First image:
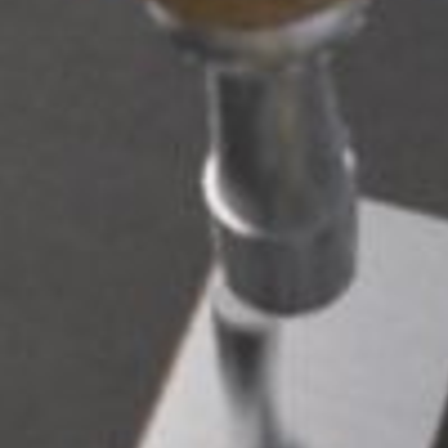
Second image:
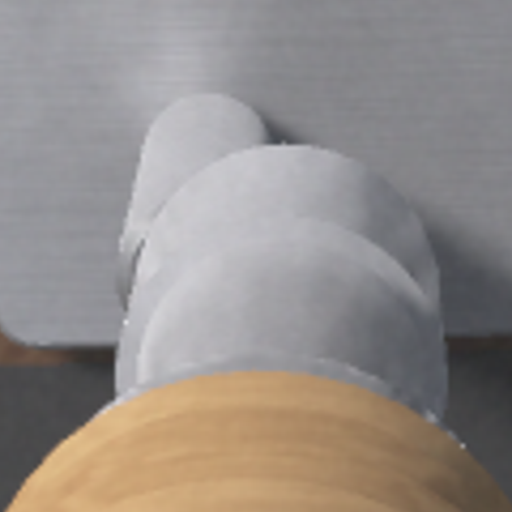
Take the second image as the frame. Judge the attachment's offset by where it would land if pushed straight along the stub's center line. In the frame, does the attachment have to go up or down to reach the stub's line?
It has to go down in the frame.
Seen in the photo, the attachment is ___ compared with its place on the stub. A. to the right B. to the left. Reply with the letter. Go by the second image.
A
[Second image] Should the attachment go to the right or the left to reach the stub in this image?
The left
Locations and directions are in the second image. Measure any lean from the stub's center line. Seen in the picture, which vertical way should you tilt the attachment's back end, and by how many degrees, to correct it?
Up, 2°
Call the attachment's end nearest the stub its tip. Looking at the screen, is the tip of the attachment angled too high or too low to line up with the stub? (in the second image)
Too high
